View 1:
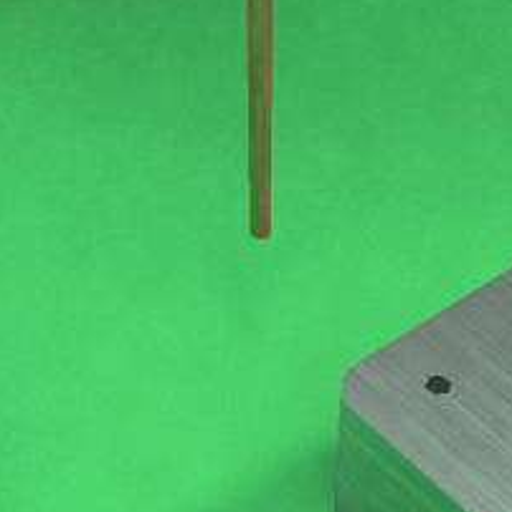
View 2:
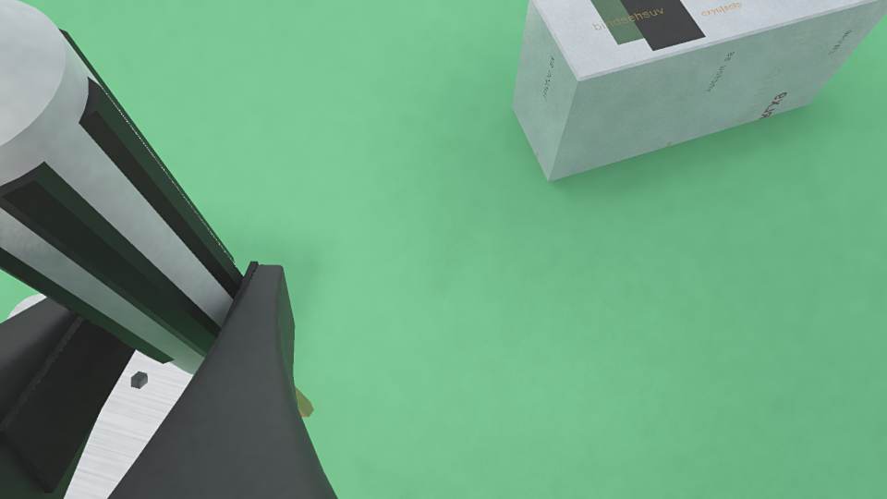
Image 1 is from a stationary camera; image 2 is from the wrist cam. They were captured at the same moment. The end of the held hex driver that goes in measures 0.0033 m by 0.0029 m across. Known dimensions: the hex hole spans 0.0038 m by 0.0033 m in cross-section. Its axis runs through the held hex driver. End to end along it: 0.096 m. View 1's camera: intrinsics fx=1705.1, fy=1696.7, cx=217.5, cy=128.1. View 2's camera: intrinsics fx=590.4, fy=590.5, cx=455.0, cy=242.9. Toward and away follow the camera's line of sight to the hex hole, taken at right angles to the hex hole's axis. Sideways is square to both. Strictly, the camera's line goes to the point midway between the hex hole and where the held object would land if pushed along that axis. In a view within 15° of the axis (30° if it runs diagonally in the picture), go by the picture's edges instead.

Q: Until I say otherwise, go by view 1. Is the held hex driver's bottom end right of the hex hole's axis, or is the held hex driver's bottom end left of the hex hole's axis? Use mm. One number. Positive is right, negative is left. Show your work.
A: Tip at (260, 233), hex hole at (438, 385)
Gap along the axis ≈ 3.8 mm
Pushed straight in, it lands at (260, 252)
Its miss has a component of 185.3 px left
Scale that way ≈ 7.02 px/mm
Offset = 185.3 / 7.02 = 26.4 mm
Answer: -26.4
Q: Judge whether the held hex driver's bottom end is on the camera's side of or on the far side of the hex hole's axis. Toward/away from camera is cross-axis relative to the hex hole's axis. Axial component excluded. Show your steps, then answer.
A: View 1: tip at (260, 233), hex hole at (438, 385)
View 2: tip at (305, 409), hex hole at (139, 380)
Let g be the gap along the axis, d the offset away from view 1's camera, and s the offset to the right in view 1
s ≈ -26.4 mm
In view 1 it looks 18.6 mm out along the axis: 0.67 g + 0.74 d + 0.06 s = 18.6
In view 2 it looks -28.4 mm out along the axis: 0.49 g - 0.72 d + 0.49 s = -28.4
Solving: g = 3.7 mm, d = 24.0 mm
Answer: Far side
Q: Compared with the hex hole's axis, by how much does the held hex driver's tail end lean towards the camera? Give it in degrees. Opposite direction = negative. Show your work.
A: If it were straight, the held hex driver would be seen about 47° from end-on
It's seen about 48° from end-on
Its tail end leans 48 - 47 = 1° away from the camera, so its tip points towards the camera
Answer: -1
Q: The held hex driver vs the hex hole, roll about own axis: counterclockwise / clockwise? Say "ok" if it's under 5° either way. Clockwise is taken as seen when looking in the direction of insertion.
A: Counterclockwise
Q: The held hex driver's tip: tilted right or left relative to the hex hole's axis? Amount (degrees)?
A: 1° right
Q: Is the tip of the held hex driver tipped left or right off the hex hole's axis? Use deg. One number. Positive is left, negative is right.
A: -1
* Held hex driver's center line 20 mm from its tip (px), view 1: (260, 127)
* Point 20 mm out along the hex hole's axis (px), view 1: (450, 280)
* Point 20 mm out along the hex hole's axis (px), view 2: (84, 353)
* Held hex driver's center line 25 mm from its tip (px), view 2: (274, 381)
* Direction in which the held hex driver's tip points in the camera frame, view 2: [-0.04, 0.43, 0.90]
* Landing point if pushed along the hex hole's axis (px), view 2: (309, 413)
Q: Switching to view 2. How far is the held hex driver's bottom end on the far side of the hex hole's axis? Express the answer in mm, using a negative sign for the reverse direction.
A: -33.9
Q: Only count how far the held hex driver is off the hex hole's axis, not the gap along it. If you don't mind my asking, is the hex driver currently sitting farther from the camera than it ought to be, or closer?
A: closer
